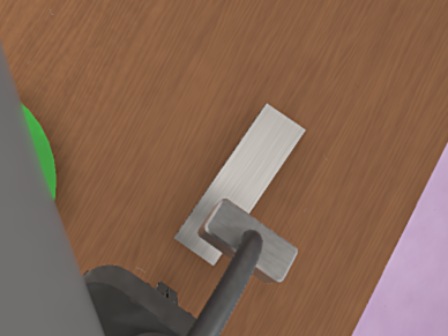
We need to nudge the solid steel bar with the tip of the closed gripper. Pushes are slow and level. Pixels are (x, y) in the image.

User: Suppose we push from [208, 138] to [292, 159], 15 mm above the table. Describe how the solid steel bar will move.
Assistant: It slides, and turns clockwise by about 40° (seen from above).
